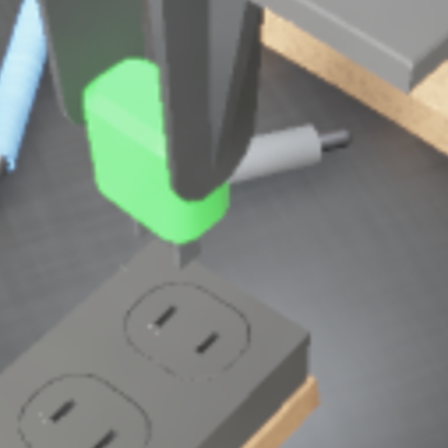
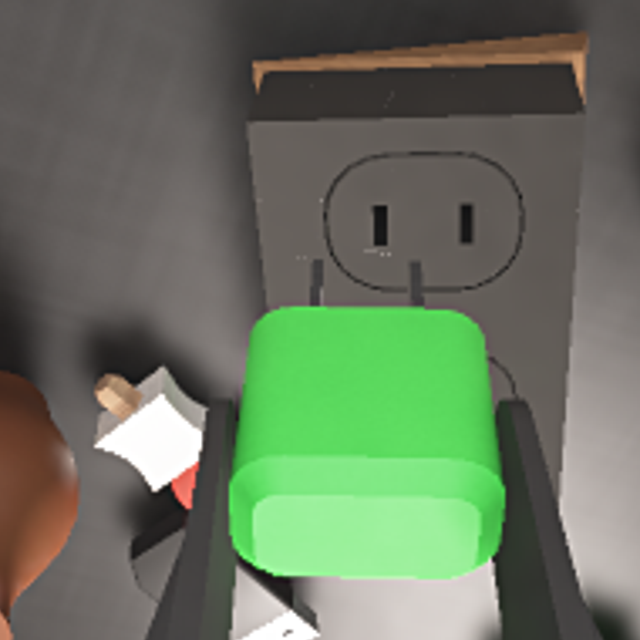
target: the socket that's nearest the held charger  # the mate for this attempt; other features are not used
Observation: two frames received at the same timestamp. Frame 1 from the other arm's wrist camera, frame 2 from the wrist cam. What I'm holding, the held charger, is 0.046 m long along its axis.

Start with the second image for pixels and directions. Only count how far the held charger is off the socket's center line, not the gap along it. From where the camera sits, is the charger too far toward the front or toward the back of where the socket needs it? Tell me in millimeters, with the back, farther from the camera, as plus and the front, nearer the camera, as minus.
-2.9 mm

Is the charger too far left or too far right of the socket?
left

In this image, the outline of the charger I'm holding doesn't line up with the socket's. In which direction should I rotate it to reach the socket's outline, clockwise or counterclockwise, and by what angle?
Counterclockwise, 4°.

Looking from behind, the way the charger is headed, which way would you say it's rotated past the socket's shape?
Clockwise.

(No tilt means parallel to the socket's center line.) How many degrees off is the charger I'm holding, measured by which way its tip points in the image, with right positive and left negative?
-3°

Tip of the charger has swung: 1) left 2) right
1

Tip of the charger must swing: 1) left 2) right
2

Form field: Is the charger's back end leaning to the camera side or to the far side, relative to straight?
The back end leans 3° to the far side.

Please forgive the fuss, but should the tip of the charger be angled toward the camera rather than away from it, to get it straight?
No

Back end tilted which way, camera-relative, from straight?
Away from the camera.
